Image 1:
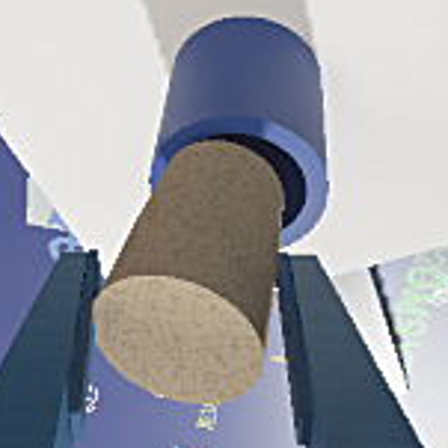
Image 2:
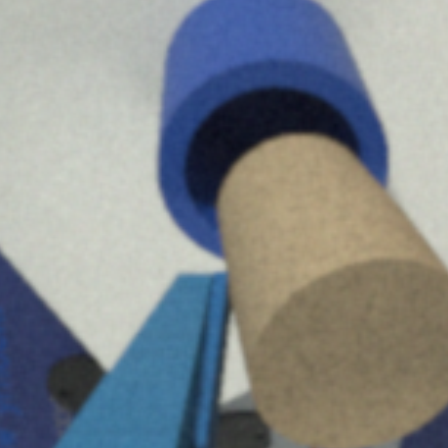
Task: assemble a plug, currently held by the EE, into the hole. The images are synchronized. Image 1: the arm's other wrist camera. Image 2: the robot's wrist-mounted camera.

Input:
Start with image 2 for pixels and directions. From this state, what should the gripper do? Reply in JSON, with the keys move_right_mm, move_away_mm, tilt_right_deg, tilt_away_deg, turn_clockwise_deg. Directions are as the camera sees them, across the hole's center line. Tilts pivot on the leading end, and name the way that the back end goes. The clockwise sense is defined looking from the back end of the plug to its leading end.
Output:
{"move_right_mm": -2.3, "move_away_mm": -4.4, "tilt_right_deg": -8, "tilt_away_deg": -1, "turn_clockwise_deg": 0}
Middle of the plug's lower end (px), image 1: [223, 189]
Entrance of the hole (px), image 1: [237, 188]
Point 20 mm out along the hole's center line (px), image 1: [232, 254]
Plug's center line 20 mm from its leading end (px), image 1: [202, 255]
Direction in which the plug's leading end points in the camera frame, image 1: [0.30, -0.49, 0.82]
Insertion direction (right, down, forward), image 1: [0.16, -0.50, 0.85]
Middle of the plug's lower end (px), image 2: [294, 206]
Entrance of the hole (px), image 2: [274, 170]
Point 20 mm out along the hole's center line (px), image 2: [283, 232]
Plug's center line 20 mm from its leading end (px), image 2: [325, 272]
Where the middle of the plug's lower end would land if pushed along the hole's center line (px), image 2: [291, 190]
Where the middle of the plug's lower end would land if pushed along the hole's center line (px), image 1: [224, 173]
